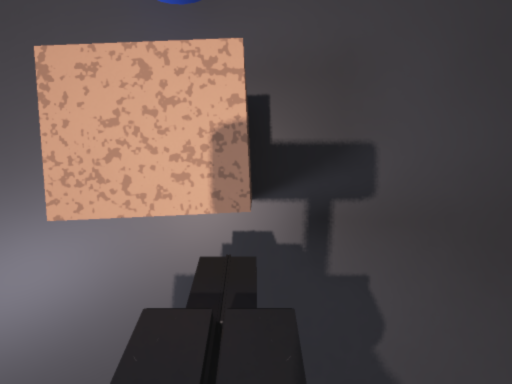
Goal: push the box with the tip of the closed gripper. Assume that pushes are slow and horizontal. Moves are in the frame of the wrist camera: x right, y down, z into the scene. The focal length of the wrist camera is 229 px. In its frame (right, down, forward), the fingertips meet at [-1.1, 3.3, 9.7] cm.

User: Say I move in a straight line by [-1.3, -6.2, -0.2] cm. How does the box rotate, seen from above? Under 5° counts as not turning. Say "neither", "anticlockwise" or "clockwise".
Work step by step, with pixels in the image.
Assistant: The push goes from [229, 270] to [198, 121].
In the image, it goes mostly up.
The center of mass is at [174, 145]. Projected to the push's height, it's at [166, 141].
The push's line passes right of the center of mass.
Pushing up, right of the center of mass, turns it counterclockwise.
Answer: anticlockwise

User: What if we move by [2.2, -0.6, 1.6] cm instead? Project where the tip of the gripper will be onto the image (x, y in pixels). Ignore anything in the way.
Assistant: [277, 247]

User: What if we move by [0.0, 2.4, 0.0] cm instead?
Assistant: [229, 327]

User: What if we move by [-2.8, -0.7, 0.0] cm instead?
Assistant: [164, 253]

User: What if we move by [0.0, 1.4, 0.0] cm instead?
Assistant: [229, 302]

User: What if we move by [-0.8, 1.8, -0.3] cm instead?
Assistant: [210, 315]
